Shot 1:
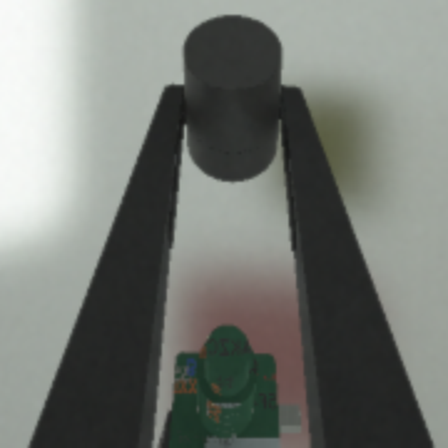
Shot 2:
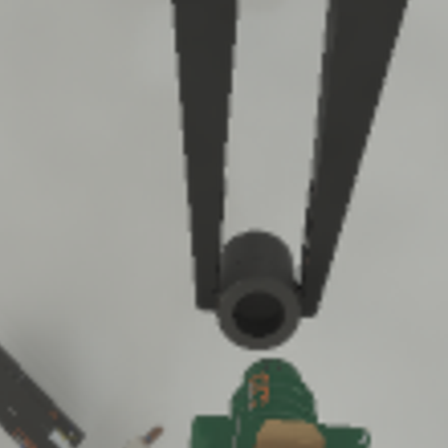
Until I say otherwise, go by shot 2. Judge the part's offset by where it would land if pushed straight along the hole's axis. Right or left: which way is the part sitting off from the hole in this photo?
right
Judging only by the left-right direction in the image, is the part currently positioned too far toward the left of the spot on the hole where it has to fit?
No
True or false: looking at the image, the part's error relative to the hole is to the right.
True
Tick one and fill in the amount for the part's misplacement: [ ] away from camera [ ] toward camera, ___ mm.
Toward camera, 18.7 mm
